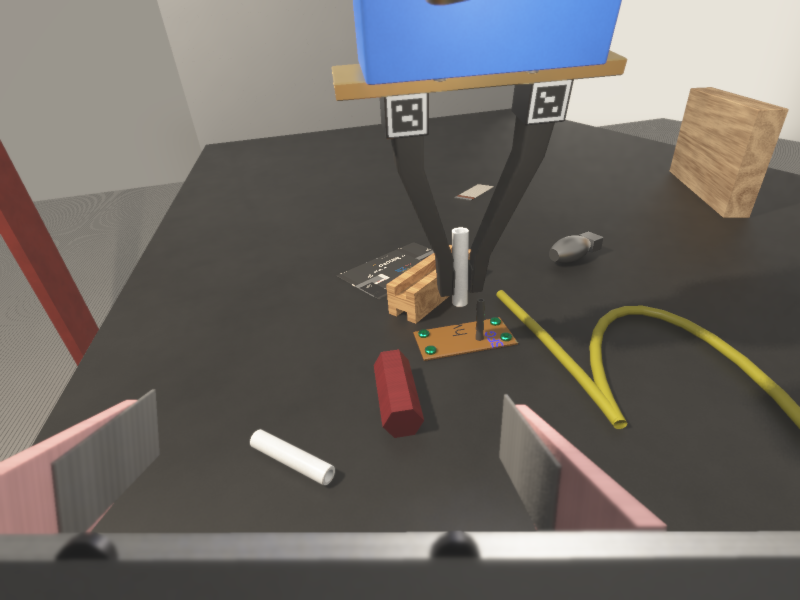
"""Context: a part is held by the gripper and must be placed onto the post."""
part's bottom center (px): (459, 303)
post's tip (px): (480, 300)
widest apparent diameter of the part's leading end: 15 px
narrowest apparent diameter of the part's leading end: 8 px
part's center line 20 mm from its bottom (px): (459, 271)
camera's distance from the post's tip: 25.5 cm
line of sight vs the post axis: 59°
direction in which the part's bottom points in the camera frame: [0.07, 0.85, 0.52]
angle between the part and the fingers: 11°
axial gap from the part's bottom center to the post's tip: 2.0 mm
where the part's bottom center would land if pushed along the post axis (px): (459, 306)
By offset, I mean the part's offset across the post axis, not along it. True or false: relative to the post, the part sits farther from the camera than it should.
False
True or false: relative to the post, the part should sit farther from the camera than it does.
True
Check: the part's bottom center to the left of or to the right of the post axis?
left
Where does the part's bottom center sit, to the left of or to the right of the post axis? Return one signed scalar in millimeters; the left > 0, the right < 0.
11.8
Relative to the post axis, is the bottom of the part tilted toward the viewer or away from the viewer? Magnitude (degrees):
0°
